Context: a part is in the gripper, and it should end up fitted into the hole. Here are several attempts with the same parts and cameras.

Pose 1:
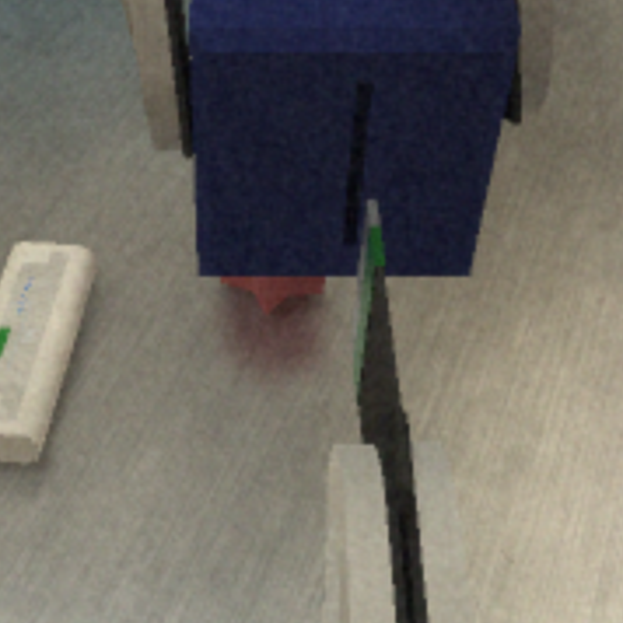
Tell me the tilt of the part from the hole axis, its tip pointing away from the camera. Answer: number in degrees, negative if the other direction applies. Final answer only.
-1.6

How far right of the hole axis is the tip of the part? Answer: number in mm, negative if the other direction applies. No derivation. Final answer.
-0.6

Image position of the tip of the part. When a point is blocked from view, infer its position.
(362, 275)

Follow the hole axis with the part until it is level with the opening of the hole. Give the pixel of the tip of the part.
(356, 214)

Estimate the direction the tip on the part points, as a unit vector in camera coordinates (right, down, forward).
[-0.03, -0.77, 0.64]

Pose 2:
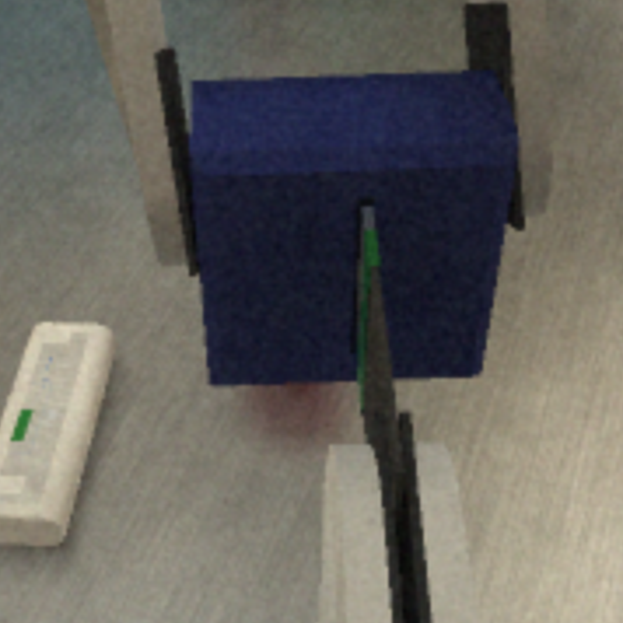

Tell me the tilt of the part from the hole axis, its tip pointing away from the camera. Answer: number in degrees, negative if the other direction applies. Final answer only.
0.1

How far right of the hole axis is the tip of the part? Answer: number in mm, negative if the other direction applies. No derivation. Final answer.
0.0

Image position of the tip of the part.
(363, 285)

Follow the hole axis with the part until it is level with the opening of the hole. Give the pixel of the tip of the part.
(362, 279)

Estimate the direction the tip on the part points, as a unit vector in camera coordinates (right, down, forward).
[-0.02, -0.72, 0.70]

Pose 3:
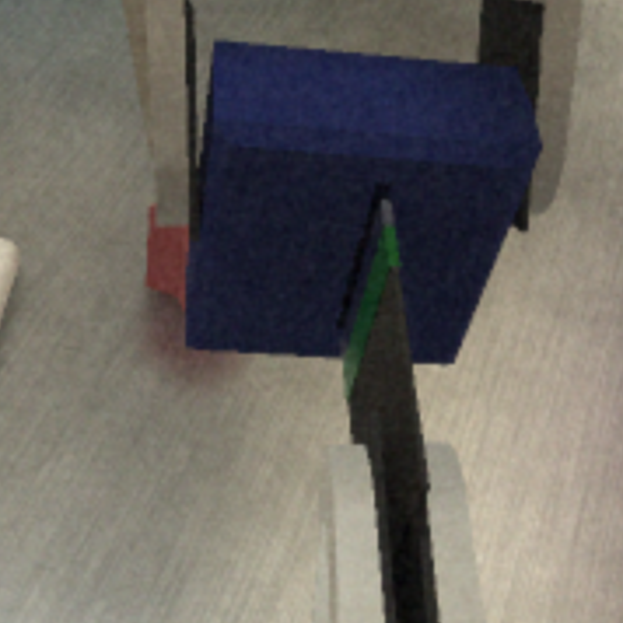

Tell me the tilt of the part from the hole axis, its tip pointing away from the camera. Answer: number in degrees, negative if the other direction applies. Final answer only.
0.0

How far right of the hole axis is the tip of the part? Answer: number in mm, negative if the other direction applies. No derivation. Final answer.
0.1

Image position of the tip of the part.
(363, 275)

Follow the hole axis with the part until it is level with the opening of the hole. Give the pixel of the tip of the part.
(362, 262)

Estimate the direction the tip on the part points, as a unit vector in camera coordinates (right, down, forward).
[-0.03, -0.77, 0.64]
